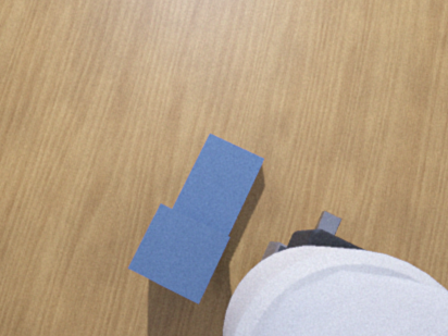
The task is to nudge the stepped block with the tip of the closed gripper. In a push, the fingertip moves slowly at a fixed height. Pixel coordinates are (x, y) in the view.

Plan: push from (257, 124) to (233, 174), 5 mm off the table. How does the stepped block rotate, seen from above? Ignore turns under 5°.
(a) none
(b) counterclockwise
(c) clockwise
a
